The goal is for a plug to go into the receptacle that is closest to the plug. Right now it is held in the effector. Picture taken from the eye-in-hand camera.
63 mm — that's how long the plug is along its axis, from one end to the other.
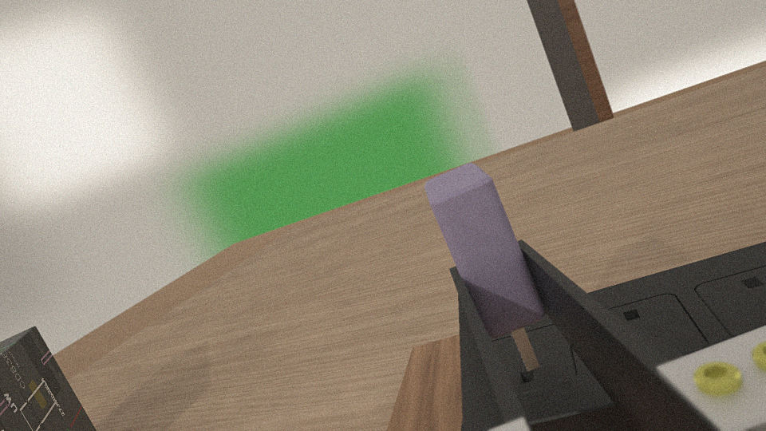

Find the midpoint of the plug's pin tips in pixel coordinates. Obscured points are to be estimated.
[524, 350]

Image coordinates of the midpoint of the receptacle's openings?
[525, 359]

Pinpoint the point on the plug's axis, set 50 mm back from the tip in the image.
[468, 215]

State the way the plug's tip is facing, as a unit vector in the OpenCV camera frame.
[0.40, 0.90, 0.18]

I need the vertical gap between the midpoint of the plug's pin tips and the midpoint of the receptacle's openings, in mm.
7.7 mm

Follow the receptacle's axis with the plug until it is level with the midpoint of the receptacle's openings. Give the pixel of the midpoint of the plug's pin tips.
[532, 369]

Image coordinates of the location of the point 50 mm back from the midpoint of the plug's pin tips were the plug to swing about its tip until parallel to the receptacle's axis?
[469, 214]

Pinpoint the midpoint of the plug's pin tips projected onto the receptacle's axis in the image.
[517, 340]

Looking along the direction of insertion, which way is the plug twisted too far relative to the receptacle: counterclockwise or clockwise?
counterclockwise

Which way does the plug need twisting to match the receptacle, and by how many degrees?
Clockwise, 11°

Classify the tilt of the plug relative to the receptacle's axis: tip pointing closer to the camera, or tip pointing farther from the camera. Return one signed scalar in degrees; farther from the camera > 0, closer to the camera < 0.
0

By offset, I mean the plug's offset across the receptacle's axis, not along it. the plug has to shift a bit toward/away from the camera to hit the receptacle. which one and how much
away, 7.9 mm

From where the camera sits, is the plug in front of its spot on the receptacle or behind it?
in front

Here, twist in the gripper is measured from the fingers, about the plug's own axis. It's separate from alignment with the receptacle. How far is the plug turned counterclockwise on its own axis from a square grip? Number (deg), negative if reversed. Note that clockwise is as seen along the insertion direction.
-2
